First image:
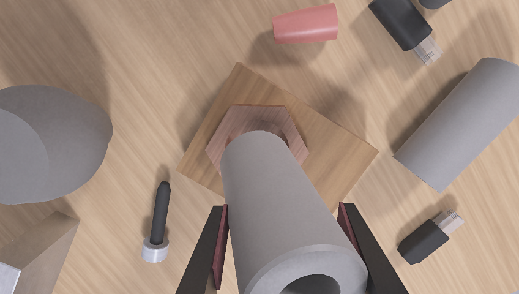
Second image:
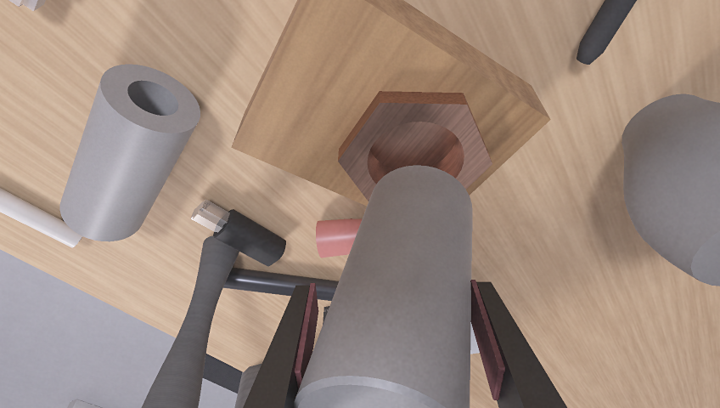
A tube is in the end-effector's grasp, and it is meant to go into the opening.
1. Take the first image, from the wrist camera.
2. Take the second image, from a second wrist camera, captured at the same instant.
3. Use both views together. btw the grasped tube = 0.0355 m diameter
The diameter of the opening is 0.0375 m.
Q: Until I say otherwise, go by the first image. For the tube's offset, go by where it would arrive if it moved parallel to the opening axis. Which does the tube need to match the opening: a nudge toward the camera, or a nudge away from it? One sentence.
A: It needs a nudge away from the camera.
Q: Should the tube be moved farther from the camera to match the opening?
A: Yes
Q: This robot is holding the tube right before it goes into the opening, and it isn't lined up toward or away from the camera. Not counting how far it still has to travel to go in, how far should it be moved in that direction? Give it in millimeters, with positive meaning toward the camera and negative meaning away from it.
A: -0.9 mm
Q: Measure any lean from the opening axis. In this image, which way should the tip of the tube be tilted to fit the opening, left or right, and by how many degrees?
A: Right, 13 degrees
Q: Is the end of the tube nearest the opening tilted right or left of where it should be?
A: left
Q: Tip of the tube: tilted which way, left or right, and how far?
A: 13° to the left
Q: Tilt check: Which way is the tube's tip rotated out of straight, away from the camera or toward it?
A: The tip is rotated 8° toward the camera.
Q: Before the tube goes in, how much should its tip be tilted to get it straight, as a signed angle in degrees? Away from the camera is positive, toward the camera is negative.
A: +8°
